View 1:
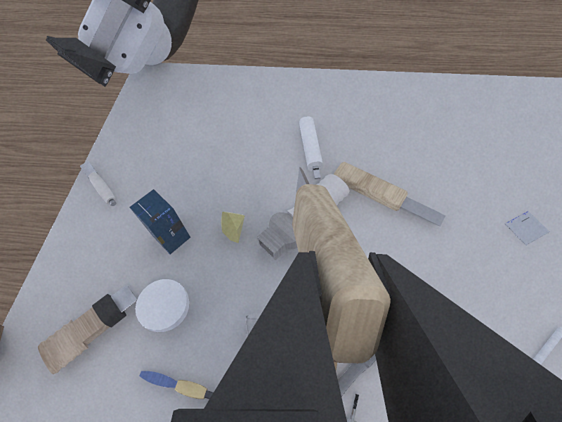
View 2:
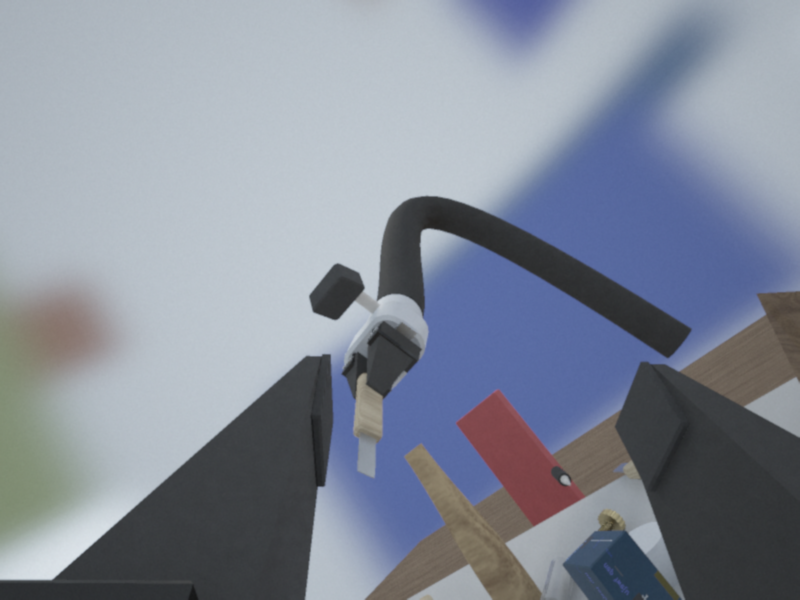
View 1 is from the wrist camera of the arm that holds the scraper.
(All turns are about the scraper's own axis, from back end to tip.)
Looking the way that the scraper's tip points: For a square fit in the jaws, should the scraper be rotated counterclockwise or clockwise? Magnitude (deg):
4° counterclockwise
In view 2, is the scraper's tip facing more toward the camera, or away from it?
toward
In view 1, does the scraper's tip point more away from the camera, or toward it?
away
